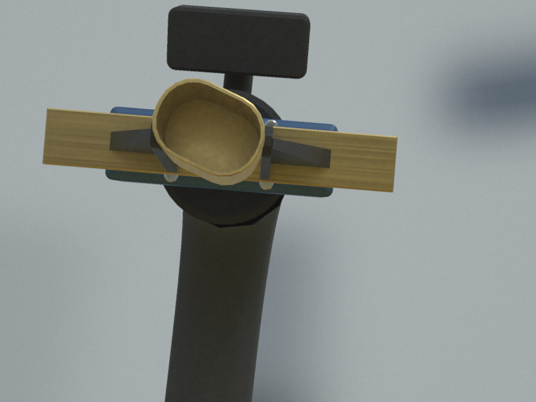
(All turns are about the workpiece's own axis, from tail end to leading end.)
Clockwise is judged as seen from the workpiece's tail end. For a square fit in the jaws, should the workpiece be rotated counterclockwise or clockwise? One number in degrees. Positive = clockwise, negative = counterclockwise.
21.1

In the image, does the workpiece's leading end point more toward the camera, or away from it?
toward
